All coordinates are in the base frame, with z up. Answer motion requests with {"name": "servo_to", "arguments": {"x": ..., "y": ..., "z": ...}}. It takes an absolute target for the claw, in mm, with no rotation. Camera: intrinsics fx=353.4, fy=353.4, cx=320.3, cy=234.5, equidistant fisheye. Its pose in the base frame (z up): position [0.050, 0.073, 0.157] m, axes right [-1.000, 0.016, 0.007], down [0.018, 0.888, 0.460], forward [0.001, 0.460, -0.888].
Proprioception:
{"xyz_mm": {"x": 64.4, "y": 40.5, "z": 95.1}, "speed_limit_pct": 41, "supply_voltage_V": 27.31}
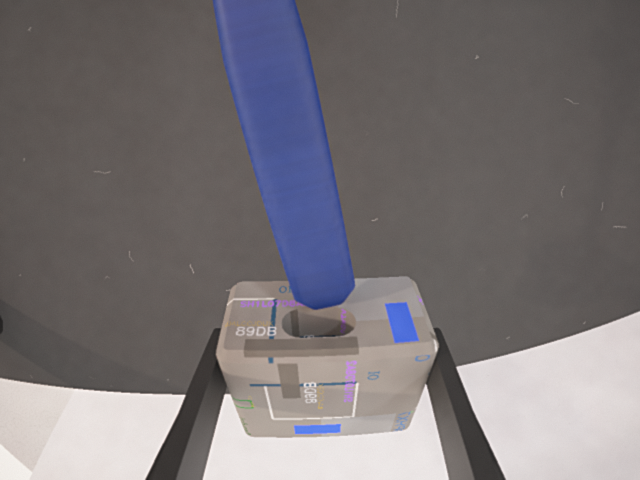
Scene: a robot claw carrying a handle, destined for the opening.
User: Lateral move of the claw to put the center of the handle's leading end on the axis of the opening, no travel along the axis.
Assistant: {"name": "servo_to", "arguments": {"x": 66.5, "y": 40.8, "z": 98.5}}
